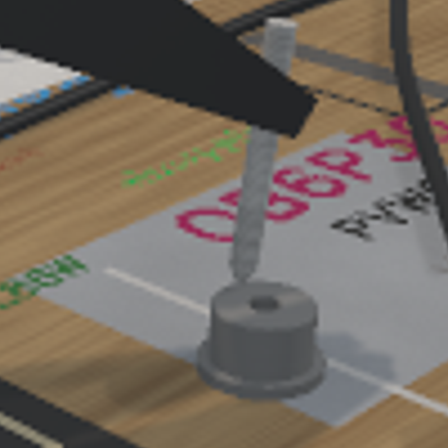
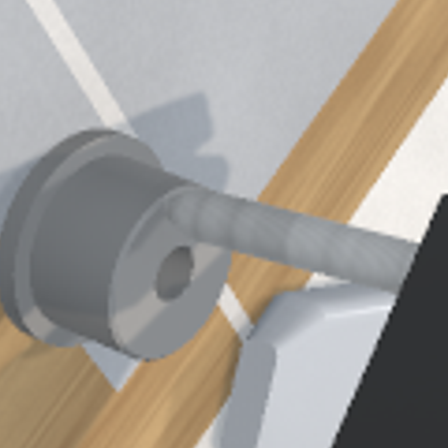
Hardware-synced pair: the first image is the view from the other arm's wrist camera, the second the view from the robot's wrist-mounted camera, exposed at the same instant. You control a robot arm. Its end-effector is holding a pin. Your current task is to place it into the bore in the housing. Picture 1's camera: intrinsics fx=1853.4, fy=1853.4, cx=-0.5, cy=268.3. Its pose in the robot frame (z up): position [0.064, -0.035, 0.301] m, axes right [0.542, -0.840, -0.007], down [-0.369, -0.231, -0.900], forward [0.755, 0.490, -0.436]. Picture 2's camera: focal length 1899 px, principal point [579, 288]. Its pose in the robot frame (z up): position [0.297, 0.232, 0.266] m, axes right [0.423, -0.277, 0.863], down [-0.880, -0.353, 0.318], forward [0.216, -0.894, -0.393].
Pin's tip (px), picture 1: [240, 282]
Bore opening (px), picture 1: [264, 303]
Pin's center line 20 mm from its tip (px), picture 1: [258, 172]
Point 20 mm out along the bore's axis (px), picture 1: [271, 194]
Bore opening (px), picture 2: [176, 274]
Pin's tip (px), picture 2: [168, 206]
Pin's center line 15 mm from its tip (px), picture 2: [307, 242]
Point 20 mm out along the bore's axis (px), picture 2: [344, 343]
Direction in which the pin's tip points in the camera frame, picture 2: [-0.92, -0.23, 0.32]
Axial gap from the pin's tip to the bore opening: 0 mm
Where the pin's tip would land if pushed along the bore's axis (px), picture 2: [166, 205]
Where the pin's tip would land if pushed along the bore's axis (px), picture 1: [240, 283]
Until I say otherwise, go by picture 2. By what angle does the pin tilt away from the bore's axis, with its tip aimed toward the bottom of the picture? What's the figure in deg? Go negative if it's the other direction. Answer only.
6
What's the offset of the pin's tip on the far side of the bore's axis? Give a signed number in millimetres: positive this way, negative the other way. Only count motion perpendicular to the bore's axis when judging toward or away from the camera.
-6
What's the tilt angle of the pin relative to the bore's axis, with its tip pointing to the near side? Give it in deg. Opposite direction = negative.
4
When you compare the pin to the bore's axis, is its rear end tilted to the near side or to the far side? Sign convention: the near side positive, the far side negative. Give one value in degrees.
-4
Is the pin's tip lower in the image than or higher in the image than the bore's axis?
Higher
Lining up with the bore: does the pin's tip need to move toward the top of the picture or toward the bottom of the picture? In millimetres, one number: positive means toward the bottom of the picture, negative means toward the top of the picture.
6
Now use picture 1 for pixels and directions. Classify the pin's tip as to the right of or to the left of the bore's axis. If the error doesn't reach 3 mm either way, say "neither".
Left
